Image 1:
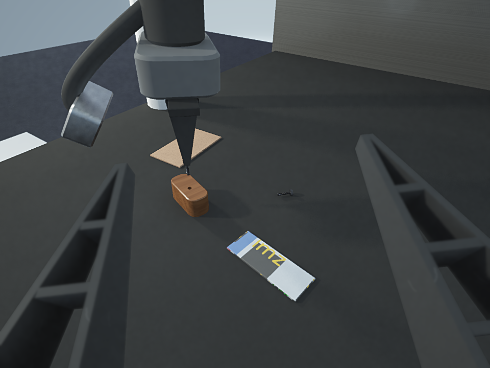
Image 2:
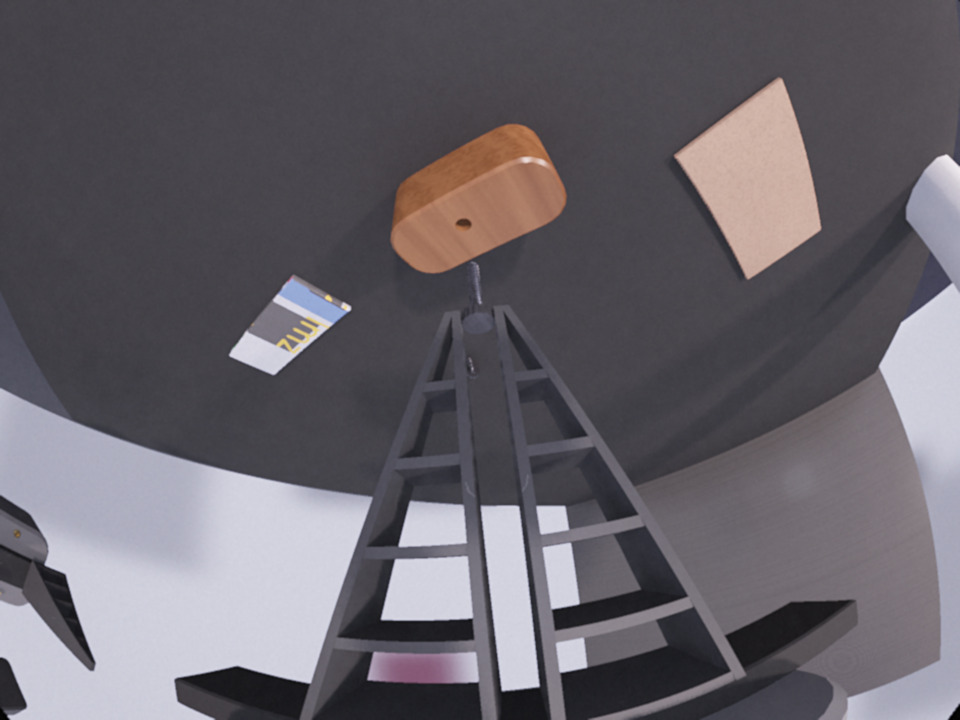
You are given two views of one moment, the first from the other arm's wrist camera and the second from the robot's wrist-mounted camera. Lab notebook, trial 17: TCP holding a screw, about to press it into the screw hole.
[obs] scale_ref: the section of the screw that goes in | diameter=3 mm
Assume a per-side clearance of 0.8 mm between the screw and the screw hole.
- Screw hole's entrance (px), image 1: [189, 188]
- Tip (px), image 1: [188, 174]
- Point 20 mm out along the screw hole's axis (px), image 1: [188, 172]
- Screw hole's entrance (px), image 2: [463, 224]
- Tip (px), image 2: [472, 266]
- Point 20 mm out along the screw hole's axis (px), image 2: [469, 275]
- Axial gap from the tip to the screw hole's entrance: 16.7 mm
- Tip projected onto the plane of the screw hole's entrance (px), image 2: [467, 225]
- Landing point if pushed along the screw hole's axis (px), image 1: [189, 187]

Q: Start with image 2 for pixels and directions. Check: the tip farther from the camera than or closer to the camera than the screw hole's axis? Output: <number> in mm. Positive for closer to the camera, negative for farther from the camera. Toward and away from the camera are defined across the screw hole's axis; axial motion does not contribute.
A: -0.2

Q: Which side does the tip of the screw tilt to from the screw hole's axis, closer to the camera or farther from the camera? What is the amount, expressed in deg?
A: Farther, 3°

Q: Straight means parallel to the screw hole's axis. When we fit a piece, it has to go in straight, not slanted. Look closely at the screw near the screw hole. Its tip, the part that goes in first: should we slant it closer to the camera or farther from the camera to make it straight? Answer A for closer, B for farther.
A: A
